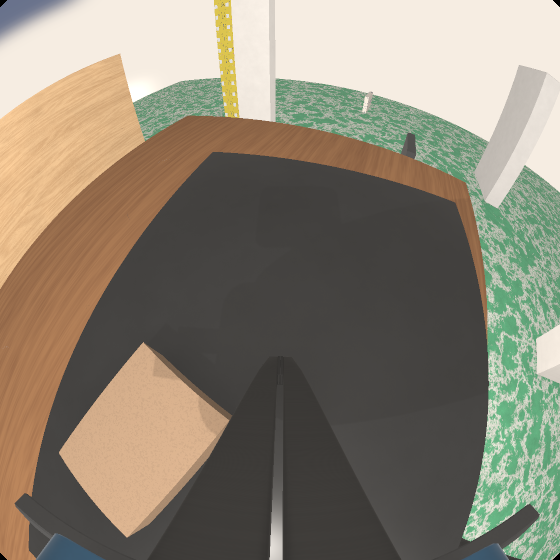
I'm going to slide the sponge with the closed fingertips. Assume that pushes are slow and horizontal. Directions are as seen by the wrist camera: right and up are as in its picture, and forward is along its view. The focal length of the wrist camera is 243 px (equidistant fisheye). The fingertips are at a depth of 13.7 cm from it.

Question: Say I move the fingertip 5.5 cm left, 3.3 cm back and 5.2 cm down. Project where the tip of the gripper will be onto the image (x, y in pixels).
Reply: (182, 456)

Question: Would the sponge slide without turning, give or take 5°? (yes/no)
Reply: no
